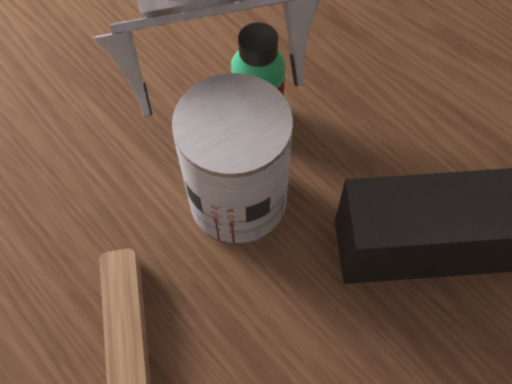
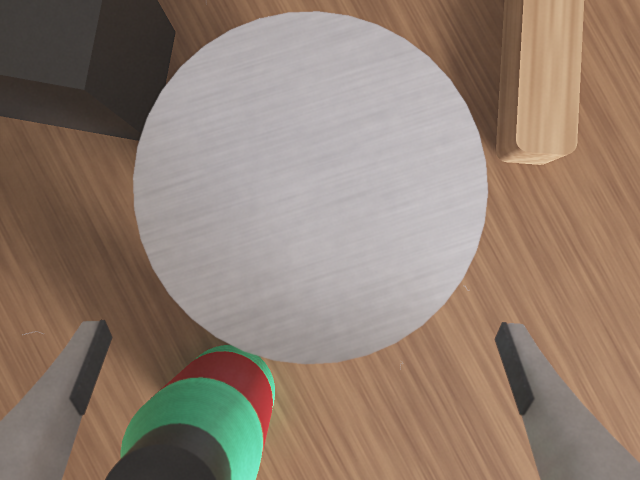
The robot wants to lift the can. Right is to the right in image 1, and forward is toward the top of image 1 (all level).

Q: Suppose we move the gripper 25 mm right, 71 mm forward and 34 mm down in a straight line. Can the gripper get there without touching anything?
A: Yes.
